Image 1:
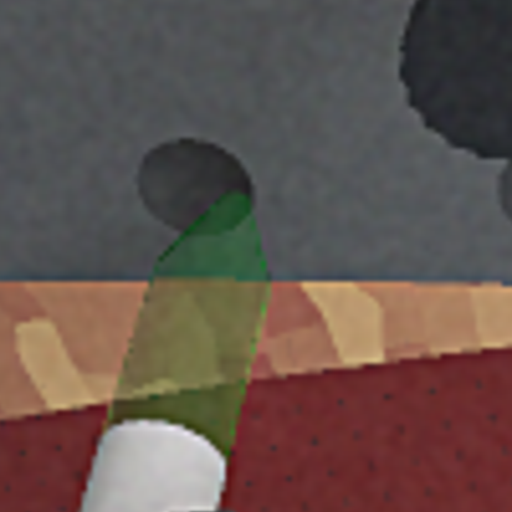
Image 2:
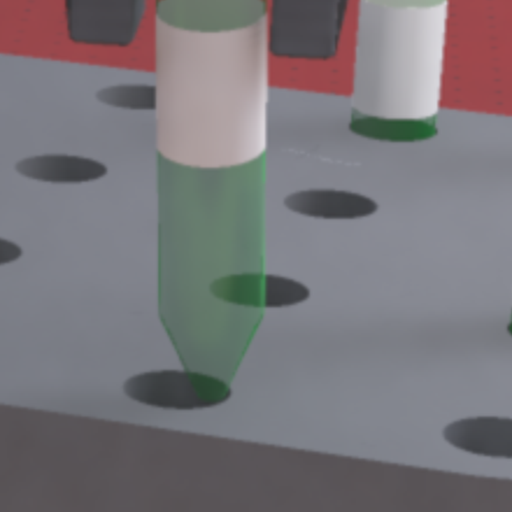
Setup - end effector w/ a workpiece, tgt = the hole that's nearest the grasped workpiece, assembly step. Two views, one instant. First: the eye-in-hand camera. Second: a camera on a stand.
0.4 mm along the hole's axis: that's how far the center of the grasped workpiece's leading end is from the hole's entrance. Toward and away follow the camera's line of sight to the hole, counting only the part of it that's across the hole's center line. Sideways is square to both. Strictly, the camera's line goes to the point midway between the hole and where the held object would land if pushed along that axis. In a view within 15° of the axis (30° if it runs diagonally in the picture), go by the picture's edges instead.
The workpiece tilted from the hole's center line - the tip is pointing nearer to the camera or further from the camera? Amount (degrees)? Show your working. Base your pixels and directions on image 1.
If it were straight, the workpiece would be seen about 41° from end-on
It's seen about 49° from end-on
Its back end leans 49 - 41 = 8° further from the camera, so its tip points nearer to the camera
Answer: 8° nearer

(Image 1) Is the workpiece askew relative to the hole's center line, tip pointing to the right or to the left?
Left
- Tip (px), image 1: x=236, y=200
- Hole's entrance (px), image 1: x=194, y=188
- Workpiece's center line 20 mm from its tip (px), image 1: x=184, y=377
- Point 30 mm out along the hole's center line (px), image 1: x=100, y=429
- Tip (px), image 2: x=211, y=395
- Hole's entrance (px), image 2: x=177, y=389
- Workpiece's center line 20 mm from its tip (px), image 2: x=211, y=218
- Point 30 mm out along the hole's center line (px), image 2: x=193, y=106
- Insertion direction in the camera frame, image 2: [-0.03, 0.91, 0.40]
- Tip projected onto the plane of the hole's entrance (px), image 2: x=211, y=398
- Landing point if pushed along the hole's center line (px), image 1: x=237, y=198
